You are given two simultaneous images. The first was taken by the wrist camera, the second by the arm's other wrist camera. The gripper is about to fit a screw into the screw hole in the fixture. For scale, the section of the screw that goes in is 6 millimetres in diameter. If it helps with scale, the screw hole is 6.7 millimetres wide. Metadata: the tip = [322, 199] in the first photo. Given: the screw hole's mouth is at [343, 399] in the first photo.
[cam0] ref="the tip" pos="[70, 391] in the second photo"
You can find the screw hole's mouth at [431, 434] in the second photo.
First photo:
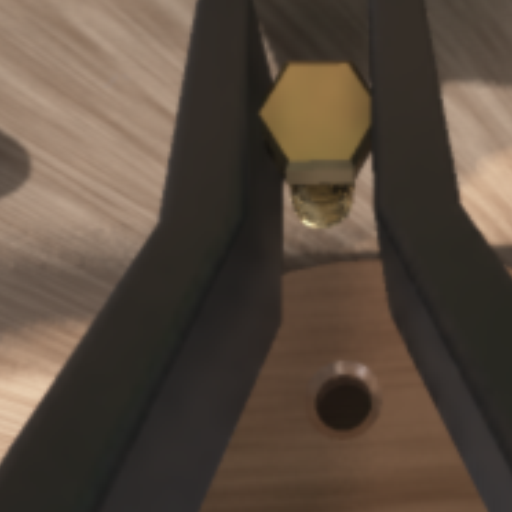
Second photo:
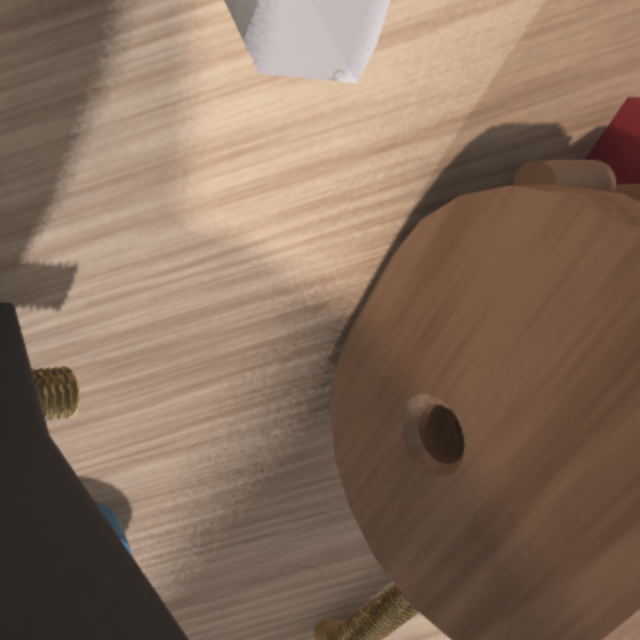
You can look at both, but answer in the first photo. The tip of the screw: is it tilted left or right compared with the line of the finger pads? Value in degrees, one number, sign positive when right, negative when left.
-5
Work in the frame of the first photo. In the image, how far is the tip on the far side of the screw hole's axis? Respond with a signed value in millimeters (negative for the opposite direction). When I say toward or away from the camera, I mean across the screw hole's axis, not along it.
9
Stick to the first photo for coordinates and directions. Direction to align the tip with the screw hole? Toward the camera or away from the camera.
Toward
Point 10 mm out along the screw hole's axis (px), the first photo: [339, 377]
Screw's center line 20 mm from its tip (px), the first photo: [319, 125]
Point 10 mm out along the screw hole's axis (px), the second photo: [352, 439]
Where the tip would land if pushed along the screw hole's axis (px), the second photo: [385, 375]
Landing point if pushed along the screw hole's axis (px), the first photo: [341, 324]
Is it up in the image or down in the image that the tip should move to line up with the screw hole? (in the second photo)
Down
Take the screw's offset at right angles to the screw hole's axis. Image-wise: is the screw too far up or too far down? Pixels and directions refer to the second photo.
Too far up
